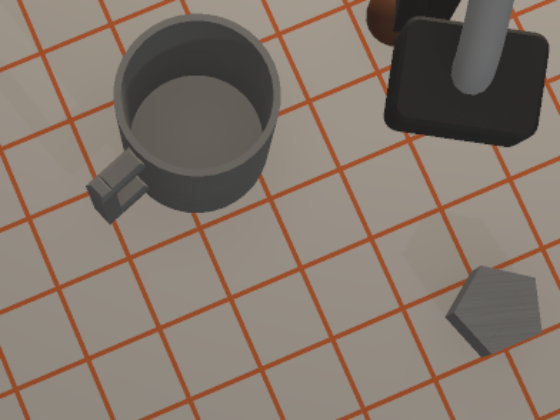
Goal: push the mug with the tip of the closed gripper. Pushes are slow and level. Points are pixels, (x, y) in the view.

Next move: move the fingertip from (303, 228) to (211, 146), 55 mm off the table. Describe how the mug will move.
It slides along with almost no turn.
